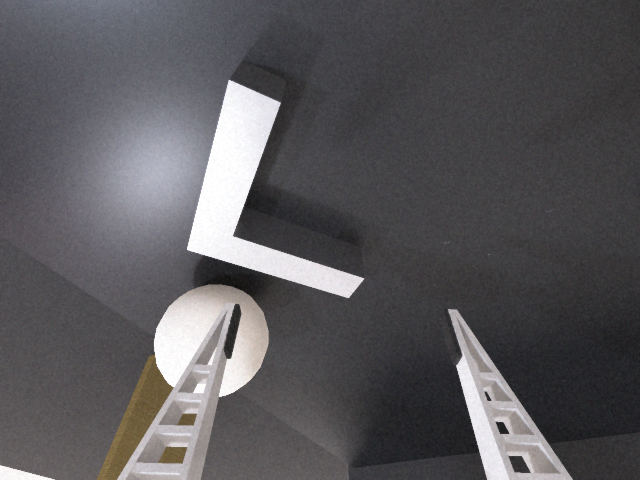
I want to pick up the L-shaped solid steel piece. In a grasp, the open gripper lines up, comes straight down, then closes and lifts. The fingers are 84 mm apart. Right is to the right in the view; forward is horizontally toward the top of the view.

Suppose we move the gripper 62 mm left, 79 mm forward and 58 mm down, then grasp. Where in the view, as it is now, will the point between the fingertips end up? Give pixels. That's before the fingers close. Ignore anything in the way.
[185, 64]

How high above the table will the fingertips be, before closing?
14 mm

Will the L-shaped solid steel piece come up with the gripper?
No

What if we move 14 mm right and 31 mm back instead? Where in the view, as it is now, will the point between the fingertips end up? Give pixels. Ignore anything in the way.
[367, 350]

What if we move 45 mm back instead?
[337, 363]
